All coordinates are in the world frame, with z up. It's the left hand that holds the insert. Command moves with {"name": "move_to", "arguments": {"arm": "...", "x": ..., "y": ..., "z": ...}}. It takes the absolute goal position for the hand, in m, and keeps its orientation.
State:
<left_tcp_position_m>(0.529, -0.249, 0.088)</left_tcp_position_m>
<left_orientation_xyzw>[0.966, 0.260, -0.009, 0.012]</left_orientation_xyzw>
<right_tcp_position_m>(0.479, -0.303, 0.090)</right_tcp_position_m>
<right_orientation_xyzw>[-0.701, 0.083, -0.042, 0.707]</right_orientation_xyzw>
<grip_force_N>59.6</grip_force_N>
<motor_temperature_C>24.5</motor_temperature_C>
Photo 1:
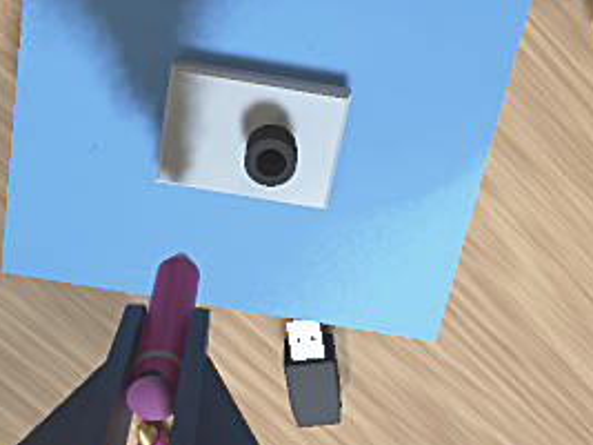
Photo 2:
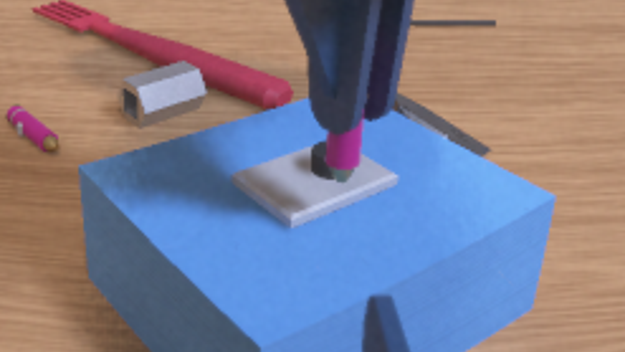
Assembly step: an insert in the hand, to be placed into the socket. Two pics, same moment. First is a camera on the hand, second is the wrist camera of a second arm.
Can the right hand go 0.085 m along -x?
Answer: {"name": "move_to", "arguments": {"arm": "right", "x": 0.394, "y": -0.303, "z": 0.090}}
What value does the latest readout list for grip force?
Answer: 59.6 N
